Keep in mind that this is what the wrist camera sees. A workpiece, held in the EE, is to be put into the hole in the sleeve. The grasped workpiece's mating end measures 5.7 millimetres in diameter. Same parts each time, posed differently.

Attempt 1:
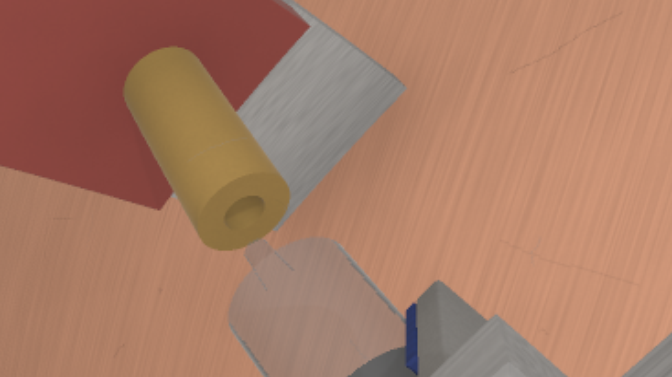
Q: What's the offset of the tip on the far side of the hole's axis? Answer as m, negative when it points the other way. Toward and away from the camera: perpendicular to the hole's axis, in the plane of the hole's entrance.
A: +0.0058
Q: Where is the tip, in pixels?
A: [255, 248]

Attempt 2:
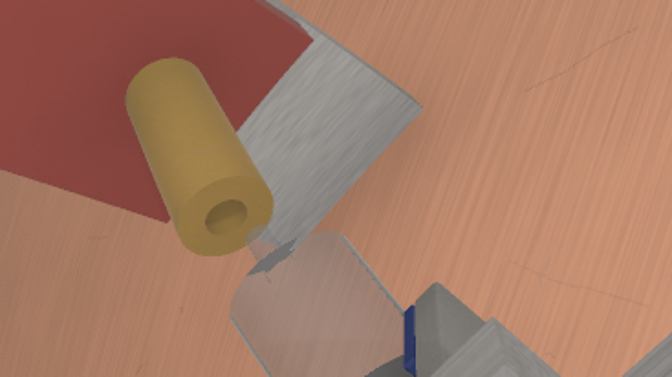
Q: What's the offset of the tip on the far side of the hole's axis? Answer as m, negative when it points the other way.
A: +0.0032
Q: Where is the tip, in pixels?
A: [256, 235]

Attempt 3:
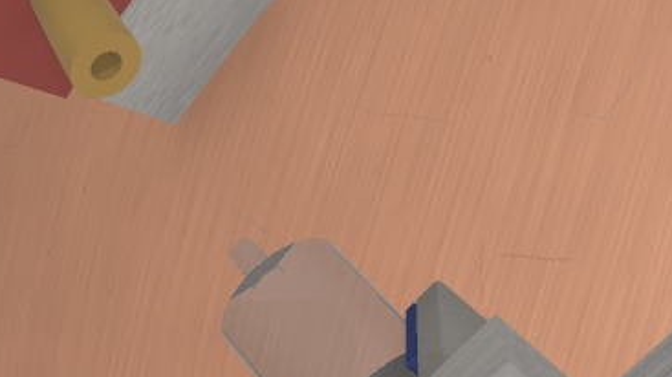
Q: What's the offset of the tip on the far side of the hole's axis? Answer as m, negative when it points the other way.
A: -0.0017
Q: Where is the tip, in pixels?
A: [240, 248]

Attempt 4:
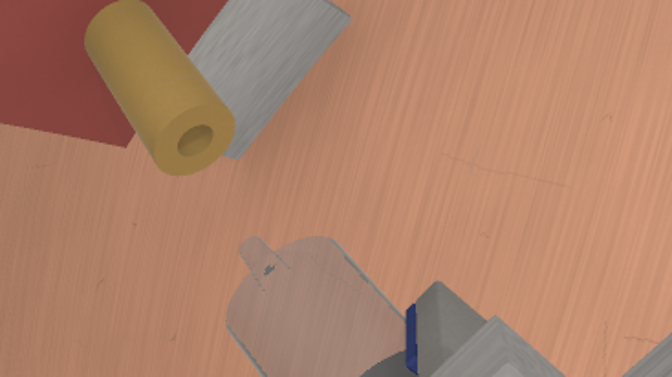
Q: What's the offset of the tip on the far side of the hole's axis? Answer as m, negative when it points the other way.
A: -0.0004
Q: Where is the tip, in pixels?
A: [249, 246]
